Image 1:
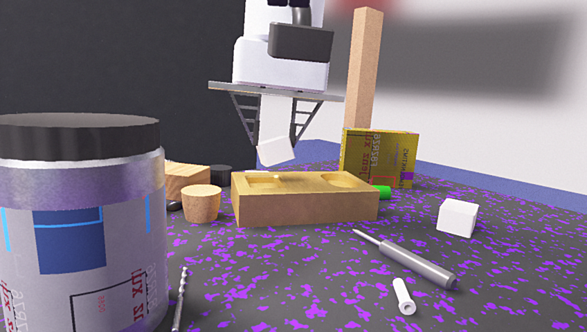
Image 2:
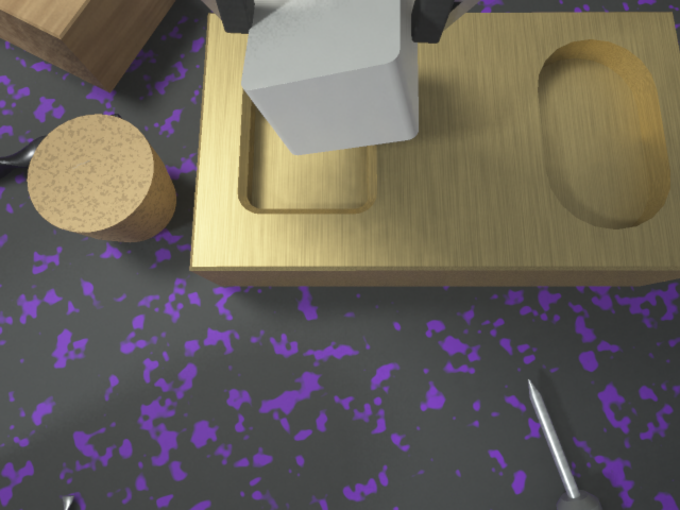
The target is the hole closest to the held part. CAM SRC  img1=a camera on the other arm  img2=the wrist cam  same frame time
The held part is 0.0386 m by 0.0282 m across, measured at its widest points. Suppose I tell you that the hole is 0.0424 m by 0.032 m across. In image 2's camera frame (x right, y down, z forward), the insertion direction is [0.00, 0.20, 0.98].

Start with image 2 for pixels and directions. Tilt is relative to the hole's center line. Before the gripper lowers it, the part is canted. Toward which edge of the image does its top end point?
Left
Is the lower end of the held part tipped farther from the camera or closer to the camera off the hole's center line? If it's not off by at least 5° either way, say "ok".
Closer
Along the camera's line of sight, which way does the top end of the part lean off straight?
Away from the camera
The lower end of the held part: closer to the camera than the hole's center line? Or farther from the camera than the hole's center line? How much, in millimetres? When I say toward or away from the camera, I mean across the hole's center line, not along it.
2.8 mm farther
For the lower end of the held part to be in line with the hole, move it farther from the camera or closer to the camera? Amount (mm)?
2.8 mm closer
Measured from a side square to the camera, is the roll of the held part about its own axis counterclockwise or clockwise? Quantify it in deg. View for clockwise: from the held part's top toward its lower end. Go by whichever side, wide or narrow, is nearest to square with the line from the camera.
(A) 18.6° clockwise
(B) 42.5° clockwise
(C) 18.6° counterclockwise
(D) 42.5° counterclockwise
A
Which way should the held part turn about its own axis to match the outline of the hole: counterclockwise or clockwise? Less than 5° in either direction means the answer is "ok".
ok
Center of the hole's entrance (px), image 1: [265, 181]
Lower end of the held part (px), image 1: [277, 160]
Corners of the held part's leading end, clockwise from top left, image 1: [260, 163], [286, 155], [295, 157], [266, 167]
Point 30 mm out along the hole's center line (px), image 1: [266, 150]
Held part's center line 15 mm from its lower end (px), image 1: [273, 145]
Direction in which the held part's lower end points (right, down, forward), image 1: [0.27, 0.95, 0.16]
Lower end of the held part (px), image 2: [354, 73]
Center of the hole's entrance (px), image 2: [308, 130]
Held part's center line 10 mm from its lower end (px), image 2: [340, 38]
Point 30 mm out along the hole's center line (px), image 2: [297, 56]
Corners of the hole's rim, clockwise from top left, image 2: [251, 59], [367, 59], [369, 206], [244, 206]
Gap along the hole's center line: 19.4 mm
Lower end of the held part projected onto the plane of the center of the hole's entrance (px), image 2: [352, 118]
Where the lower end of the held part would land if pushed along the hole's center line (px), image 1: [276, 179]
